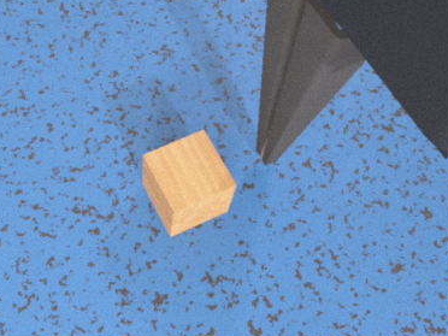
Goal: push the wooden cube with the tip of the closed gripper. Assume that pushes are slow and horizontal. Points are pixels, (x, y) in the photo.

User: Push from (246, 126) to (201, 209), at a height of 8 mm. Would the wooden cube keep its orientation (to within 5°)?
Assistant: No
